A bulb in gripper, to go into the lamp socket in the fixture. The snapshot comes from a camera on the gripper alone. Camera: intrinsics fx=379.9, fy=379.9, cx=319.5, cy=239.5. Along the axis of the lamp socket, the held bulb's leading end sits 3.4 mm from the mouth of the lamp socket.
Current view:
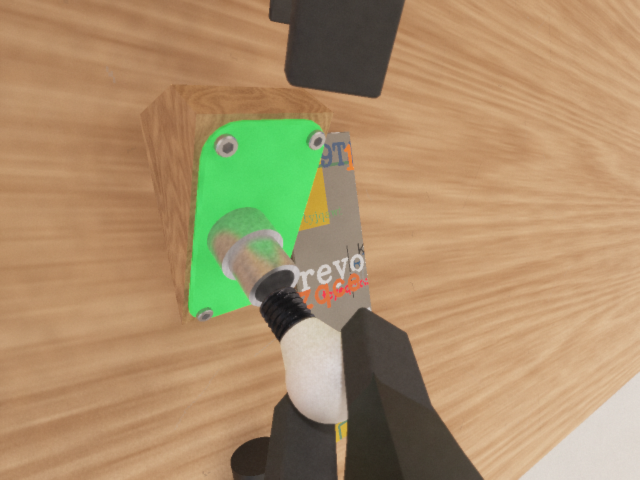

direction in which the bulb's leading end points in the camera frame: [-0.56, -0.64, 0.53]
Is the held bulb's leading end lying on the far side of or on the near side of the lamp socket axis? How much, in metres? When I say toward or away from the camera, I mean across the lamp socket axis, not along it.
0.0013 m to the far side
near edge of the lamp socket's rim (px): [268, 276]
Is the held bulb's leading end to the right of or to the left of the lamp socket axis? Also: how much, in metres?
0.0018 m left
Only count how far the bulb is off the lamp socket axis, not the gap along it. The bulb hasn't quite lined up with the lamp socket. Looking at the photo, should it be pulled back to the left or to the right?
It should be pulled back to the right.
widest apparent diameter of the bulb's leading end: 42 px
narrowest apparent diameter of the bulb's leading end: 20 px
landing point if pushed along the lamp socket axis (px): [271, 291]
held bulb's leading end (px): [277, 300]
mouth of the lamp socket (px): [275, 286]
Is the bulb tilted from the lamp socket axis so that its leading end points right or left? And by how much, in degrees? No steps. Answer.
0°
